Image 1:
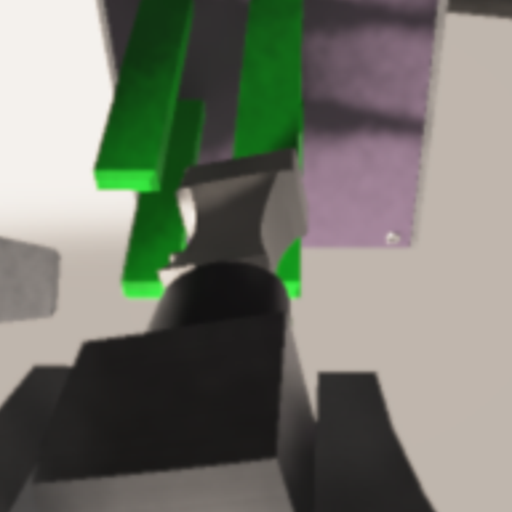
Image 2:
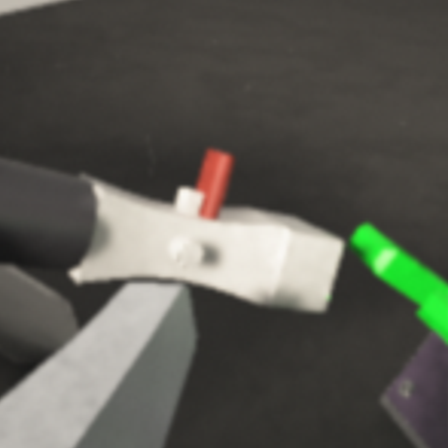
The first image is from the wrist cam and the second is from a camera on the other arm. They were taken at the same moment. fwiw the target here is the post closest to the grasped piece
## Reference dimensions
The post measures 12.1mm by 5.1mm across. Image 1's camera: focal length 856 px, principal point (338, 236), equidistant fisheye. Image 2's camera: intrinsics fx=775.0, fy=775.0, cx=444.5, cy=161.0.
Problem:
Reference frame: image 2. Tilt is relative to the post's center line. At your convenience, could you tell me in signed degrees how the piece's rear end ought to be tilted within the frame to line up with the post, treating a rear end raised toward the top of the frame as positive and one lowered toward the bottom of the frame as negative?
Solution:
+20.4°
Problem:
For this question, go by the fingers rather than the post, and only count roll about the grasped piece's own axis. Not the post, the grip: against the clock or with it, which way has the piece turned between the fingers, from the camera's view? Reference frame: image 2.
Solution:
against
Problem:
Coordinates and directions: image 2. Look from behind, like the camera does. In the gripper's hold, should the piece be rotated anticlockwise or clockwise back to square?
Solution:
It should be rotated clockwise by 11.0 degrees.
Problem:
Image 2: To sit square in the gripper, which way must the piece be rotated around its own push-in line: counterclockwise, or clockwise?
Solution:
It must be rotated clockwise, by 11.0 degrees.
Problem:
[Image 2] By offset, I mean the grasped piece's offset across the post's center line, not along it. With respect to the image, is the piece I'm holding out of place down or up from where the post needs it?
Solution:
down
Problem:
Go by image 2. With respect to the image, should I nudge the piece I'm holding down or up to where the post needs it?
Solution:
up
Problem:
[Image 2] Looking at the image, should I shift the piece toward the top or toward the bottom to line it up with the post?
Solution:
Shift it toward the top of the image.
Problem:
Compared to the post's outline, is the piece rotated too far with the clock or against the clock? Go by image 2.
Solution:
against
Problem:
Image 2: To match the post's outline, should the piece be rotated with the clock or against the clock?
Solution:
with
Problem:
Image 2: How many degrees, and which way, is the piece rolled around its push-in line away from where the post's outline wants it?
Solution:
11.0° counterclockwise.
